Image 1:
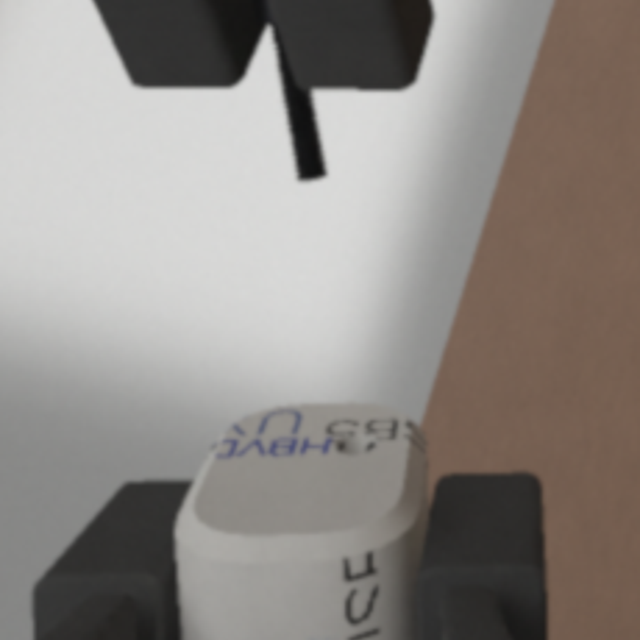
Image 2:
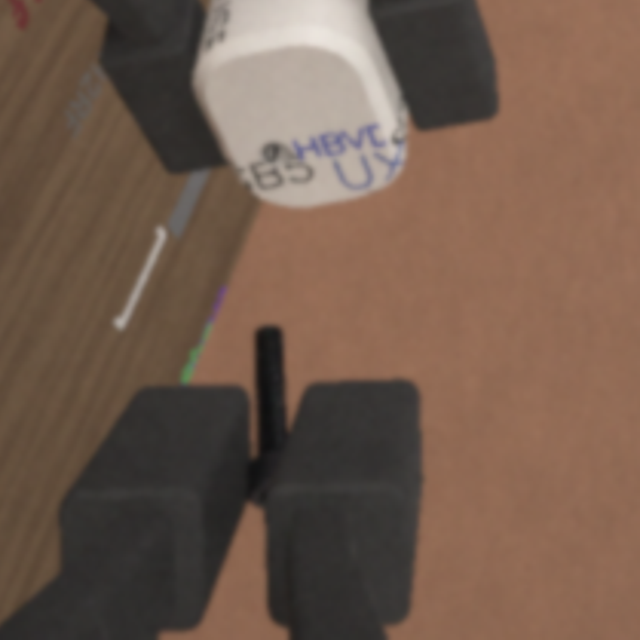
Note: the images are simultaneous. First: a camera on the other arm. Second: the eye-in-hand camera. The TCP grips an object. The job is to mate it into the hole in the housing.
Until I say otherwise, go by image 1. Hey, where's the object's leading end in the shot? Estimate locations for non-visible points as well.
[312, 178]

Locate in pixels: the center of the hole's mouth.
[356, 444]

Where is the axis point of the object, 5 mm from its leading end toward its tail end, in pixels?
[302, 123]

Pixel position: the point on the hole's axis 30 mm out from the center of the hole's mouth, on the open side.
[343, 127]

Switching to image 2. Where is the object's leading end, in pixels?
[268, 333]

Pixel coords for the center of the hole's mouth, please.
[276, 155]

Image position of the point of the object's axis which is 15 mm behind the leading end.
[273, 474]

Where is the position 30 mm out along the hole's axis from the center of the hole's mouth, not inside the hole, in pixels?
[242, 383]

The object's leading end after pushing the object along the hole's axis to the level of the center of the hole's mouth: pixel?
[294, 141]

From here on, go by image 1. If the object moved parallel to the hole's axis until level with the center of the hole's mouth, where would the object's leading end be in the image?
[325, 452]

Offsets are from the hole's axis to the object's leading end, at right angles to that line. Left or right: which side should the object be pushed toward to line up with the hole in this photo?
right

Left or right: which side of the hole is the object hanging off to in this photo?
left

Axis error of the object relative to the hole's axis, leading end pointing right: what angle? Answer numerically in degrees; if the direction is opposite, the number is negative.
7.5

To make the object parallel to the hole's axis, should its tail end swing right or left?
right

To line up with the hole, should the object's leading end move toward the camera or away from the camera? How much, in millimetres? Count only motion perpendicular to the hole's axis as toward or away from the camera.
away, 1.1 mm
